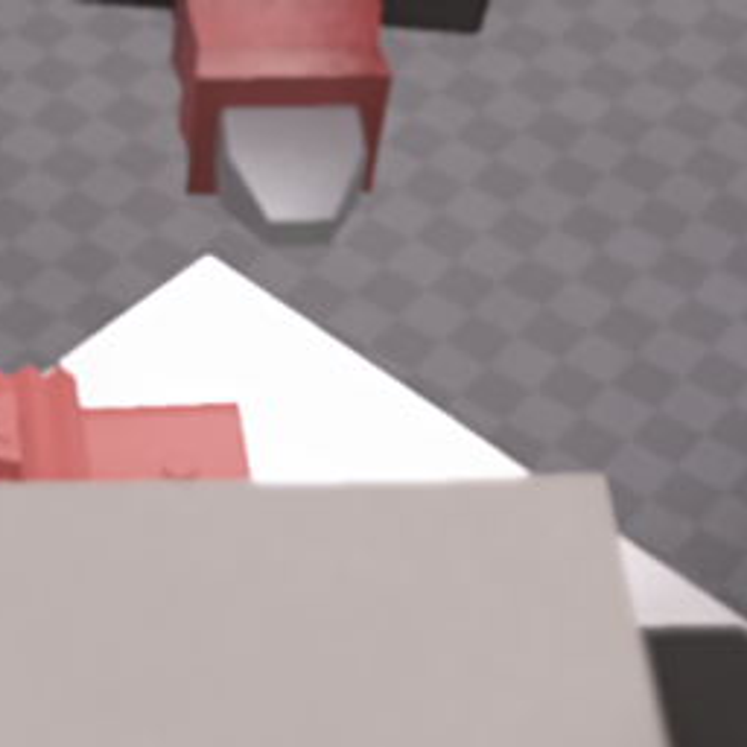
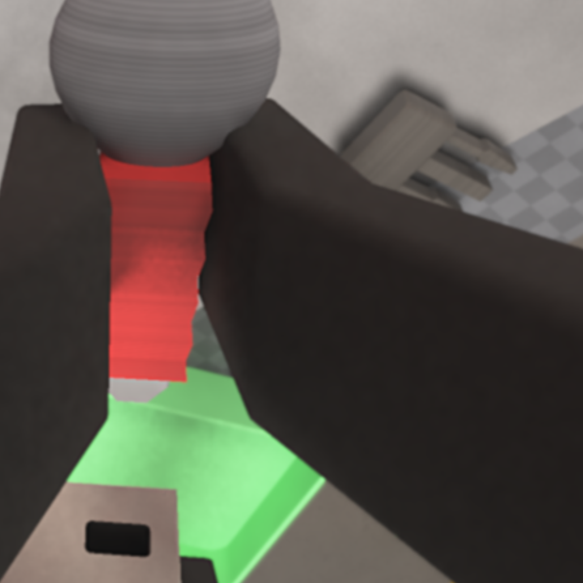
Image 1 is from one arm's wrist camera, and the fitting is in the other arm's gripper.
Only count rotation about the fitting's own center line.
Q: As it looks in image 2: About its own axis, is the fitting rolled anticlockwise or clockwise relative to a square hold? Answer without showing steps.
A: clockwise
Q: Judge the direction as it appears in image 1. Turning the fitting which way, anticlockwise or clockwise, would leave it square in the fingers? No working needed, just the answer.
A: clockwise
